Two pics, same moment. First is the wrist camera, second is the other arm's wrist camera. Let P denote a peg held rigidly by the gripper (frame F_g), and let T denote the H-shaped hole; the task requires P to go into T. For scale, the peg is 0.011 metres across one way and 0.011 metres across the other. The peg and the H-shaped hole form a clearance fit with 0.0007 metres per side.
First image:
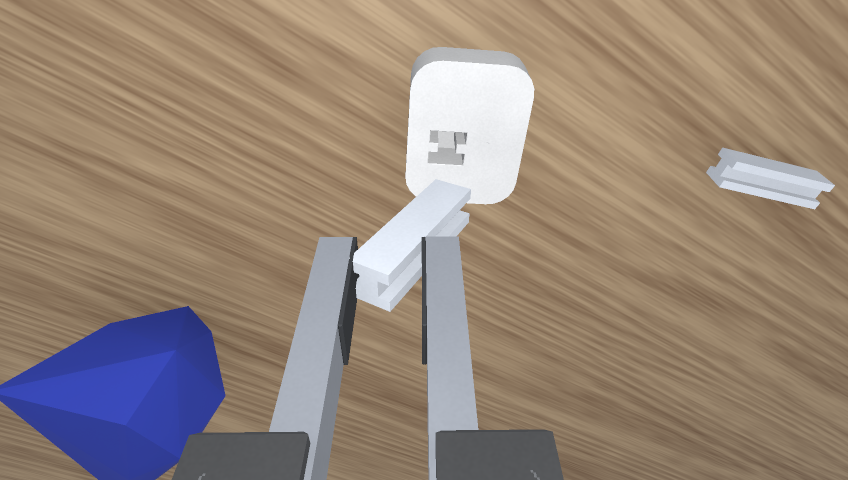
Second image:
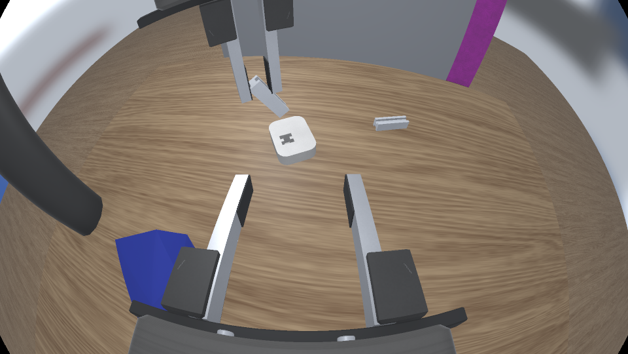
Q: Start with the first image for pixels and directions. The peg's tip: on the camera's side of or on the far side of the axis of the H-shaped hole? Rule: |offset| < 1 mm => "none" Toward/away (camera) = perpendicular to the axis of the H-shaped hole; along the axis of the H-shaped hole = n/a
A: Camera's side
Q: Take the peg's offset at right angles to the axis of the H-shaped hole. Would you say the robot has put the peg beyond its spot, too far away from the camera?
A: No
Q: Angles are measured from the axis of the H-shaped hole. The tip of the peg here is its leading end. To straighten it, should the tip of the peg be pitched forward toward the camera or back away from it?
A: The tip should be pitched forward toward the camera.
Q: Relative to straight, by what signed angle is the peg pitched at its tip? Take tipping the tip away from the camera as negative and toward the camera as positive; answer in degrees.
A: -5°
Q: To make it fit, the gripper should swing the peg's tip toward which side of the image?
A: Left
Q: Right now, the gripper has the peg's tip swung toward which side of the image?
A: Right
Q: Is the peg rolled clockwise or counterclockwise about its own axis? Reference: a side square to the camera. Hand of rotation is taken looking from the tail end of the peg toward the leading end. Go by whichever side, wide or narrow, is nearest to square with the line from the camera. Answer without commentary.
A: Counterclockwise
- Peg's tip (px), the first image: [452, 200]
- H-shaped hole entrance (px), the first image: [447, 148]
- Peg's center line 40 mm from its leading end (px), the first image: [373, 281]
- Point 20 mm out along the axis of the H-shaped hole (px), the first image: [449, 178]
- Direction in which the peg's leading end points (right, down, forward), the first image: [0.48, -0.52, 0.70]
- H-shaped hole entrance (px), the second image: [286, 138]
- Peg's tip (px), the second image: [282, 110]
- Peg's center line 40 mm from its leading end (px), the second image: [254, 84]
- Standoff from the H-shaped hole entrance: 0.0359 m
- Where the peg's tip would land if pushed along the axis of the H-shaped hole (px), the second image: [286, 137]
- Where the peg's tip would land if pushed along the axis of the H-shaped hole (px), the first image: [447, 143]
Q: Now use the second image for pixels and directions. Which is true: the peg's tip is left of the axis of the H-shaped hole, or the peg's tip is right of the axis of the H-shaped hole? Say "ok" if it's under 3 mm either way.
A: ok
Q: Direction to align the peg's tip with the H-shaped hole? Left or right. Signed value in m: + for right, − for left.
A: +0.0006
